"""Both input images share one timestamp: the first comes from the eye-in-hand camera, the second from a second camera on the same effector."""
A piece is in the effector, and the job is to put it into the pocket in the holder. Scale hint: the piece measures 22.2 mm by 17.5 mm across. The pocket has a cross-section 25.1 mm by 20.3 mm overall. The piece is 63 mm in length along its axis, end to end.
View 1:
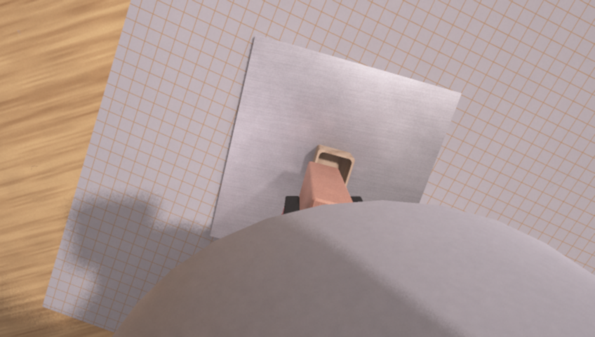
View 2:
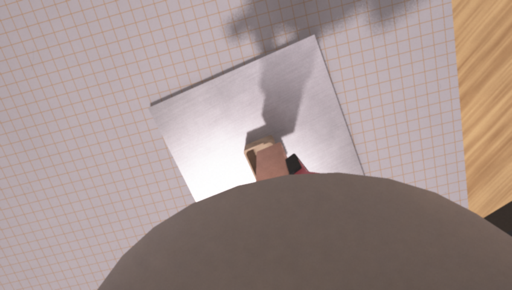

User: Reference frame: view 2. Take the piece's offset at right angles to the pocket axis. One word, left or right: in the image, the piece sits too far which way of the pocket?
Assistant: right

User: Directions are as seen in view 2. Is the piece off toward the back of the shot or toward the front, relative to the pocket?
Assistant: Toward the front

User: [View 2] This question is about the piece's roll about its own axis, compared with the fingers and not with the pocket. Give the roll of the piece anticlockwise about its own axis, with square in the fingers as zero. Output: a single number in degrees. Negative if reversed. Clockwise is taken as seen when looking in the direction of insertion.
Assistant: -14

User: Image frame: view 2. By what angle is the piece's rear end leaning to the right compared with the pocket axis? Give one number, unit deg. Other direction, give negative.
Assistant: 0
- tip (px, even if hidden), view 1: (318, 182)
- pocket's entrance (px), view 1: (330, 175)
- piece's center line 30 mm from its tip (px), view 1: (321, 200)
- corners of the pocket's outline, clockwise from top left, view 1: (320, 151), (352, 160), (340, 198), (308, 189)
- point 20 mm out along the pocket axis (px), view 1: (333, 184)
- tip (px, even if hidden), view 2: (274, 161)
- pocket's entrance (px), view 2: (265, 162)
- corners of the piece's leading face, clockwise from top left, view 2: (257, 152), (279, 143), (291, 170), (269, 179)
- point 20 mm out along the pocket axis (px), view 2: (265, 172)
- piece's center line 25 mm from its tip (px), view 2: (277, 174)
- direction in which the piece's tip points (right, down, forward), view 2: [0.01, -0.25, 0.97]
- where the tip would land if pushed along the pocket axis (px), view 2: (273, 155)
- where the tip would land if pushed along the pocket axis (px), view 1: (317, 175)
